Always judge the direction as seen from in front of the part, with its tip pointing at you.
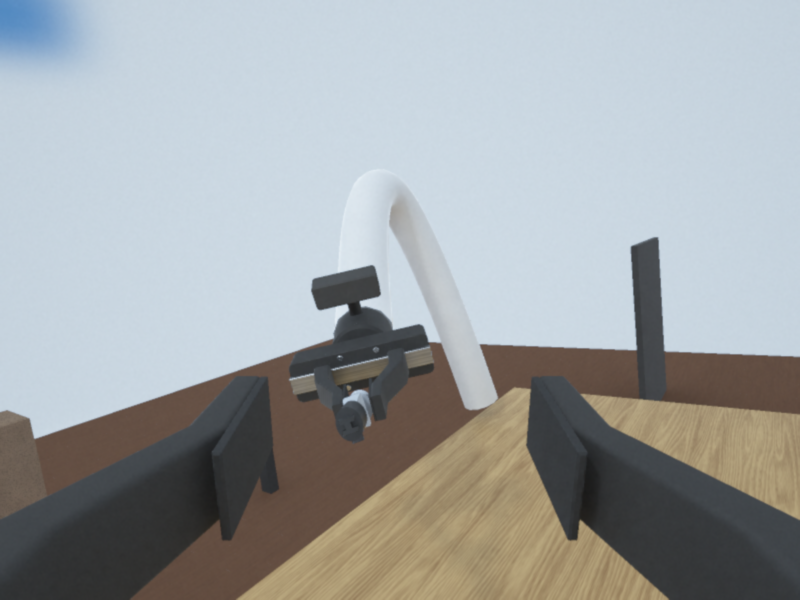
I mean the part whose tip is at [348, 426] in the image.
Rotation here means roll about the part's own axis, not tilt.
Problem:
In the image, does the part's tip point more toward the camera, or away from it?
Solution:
Toward
